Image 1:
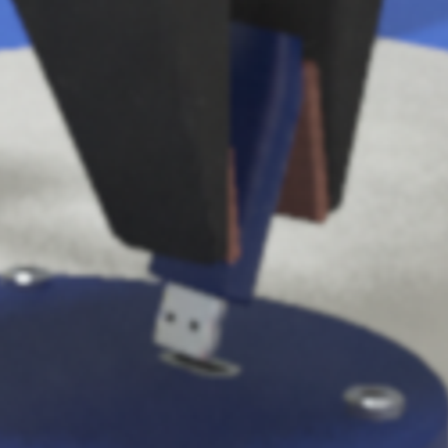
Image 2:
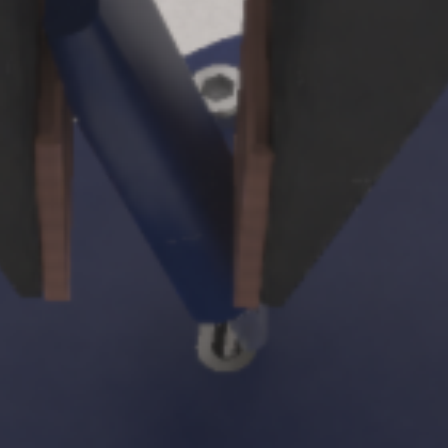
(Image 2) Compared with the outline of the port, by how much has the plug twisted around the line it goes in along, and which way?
Anticlockwise, 7.2°.
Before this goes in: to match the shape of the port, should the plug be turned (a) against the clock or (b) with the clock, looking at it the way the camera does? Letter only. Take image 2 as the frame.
b
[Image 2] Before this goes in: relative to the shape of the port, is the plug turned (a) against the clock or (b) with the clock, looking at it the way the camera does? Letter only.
a
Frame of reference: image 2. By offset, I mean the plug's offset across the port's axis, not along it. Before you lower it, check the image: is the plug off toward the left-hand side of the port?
No
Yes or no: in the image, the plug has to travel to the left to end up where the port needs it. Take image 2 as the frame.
Yes
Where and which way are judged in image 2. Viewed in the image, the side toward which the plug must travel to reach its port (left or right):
Left
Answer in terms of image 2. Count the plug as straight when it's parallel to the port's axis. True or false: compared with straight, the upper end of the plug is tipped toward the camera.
False
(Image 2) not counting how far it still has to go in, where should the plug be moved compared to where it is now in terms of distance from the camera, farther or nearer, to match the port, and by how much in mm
farther, 0.9 mm
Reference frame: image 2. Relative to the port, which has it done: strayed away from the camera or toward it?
toward
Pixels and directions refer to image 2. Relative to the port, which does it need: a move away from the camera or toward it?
away
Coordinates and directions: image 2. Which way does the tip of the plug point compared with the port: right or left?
Right
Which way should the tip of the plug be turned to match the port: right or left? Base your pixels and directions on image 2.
Left
